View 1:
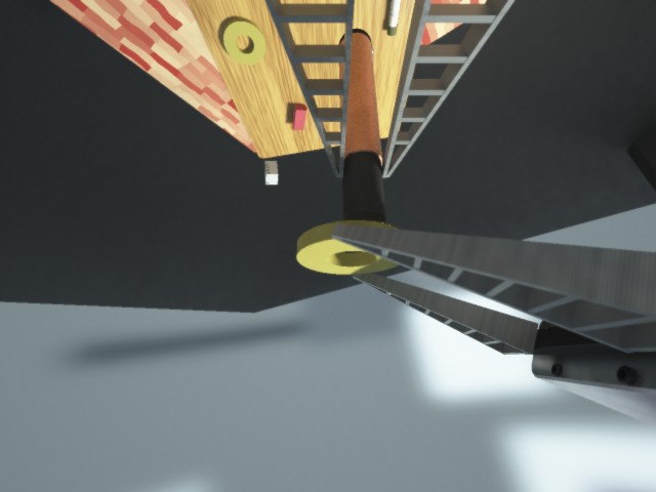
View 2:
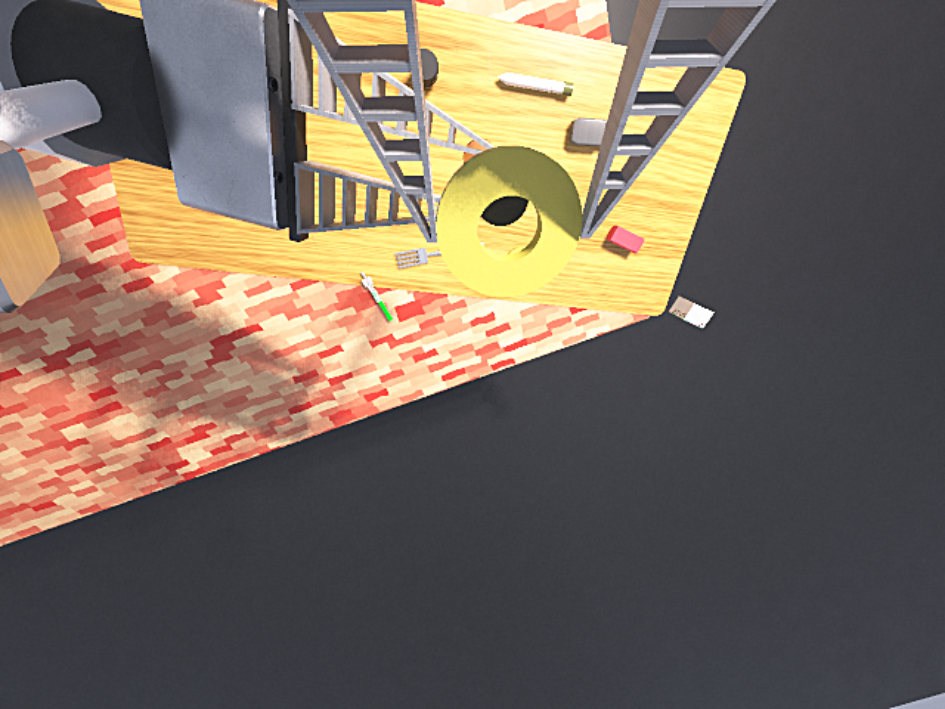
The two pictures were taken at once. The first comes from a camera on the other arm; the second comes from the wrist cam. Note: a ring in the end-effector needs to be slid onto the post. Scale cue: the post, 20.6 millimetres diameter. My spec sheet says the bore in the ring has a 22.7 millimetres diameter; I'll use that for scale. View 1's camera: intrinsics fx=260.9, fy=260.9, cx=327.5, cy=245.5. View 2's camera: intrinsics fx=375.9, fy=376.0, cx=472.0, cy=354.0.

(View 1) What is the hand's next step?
Shift the ring 6.7 mm right and 1.3 mm to the near side. Then guide it straight on.
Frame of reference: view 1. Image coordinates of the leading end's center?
(351, 244)
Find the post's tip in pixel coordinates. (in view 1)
(364, 222)
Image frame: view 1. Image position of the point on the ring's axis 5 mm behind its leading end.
(351, 254)
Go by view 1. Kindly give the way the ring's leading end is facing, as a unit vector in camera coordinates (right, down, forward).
[0.00, -0.93, 0.37]
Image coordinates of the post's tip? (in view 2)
(502, 198)
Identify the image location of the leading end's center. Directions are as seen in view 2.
(506, 224)
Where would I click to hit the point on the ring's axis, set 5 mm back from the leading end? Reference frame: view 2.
(508, 228)
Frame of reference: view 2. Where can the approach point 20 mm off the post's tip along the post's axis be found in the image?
(508, 211)
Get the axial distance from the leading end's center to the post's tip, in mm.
11.0
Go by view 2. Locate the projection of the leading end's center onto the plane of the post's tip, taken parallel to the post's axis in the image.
(503, 217)
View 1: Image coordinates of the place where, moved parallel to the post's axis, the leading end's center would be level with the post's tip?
(350, 224)
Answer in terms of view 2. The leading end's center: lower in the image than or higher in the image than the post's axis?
Lower
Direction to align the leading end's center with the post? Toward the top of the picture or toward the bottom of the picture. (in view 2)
Up
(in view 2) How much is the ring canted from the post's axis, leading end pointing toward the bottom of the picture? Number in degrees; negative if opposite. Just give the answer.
0.0
